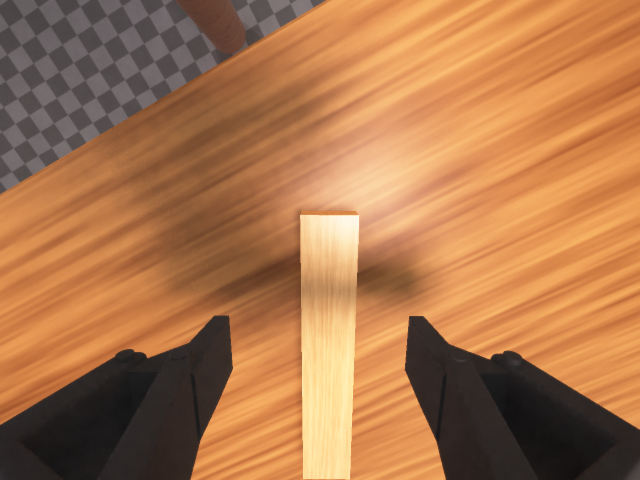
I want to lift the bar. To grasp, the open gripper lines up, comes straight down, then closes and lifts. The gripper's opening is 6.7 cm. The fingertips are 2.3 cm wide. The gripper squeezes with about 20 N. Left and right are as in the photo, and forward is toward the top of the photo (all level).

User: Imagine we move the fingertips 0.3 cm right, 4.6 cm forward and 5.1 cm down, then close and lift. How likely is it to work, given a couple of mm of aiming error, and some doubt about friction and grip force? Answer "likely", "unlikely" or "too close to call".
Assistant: likely

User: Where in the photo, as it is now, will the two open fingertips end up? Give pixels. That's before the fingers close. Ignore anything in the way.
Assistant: [258, 206] and [390, 206]

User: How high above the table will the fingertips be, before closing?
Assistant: 0.7 cm

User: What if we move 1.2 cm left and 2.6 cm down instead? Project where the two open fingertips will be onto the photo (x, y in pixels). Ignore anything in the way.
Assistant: [221, 310] and [364, 311]

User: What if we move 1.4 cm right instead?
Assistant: [268, 343] and [443, 343]

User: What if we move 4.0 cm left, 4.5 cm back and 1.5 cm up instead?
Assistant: [120, 475] and [302, 476]
